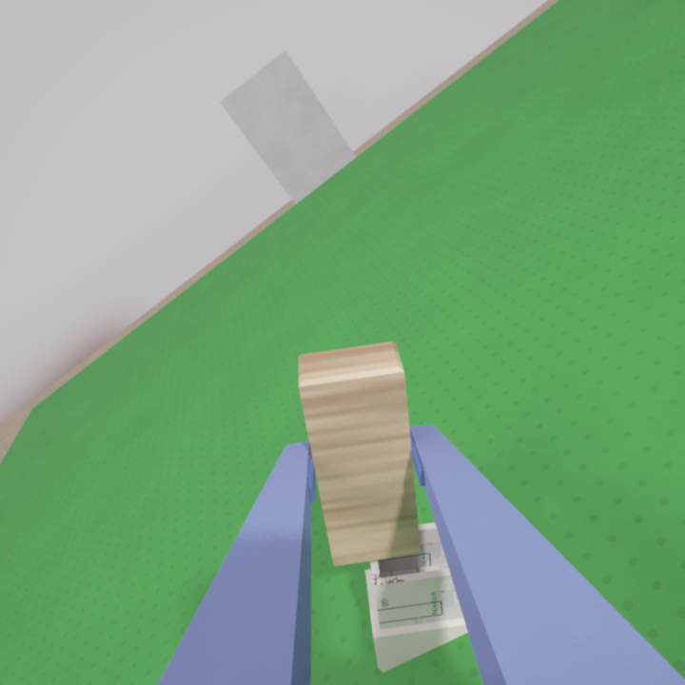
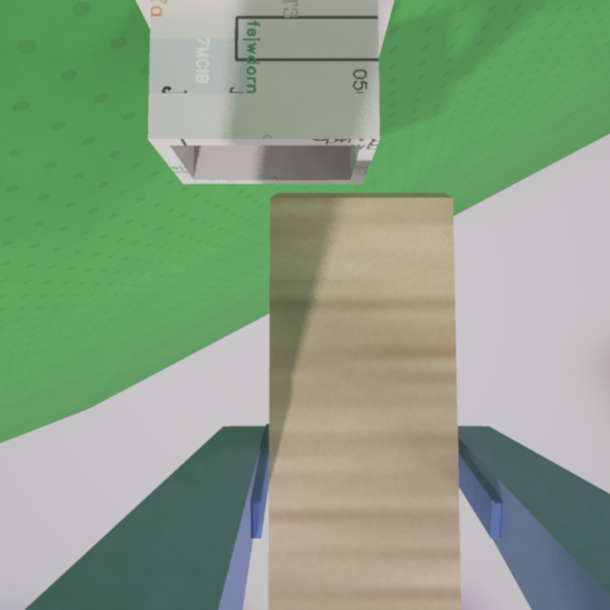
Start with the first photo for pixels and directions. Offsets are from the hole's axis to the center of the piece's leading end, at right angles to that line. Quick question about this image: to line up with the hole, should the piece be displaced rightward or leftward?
It should be displaced rightward.
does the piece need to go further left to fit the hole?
no
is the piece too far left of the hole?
yes
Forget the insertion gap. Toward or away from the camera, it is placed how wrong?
Too much toward the camera
